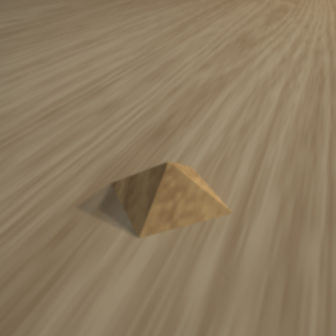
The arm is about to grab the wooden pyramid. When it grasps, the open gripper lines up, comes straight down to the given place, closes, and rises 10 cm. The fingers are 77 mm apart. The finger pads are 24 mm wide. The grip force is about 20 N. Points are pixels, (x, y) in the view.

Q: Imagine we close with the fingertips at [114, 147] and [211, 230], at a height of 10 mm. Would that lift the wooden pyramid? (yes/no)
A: no
